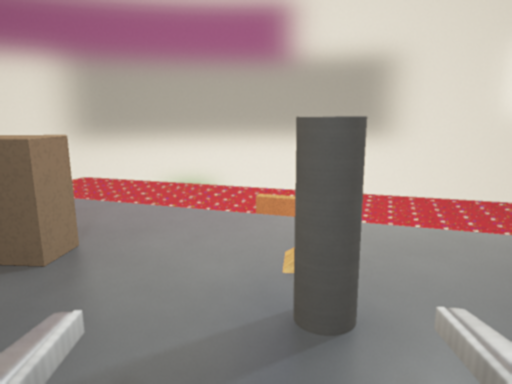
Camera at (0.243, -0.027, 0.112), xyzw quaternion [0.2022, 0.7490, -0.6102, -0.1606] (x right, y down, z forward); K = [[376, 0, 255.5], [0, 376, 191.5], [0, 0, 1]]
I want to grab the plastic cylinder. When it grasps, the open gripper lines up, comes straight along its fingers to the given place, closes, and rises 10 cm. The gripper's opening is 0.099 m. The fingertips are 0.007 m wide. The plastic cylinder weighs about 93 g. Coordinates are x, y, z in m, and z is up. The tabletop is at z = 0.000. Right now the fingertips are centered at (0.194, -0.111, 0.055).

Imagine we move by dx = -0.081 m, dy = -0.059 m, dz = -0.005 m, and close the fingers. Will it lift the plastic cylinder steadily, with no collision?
Yes
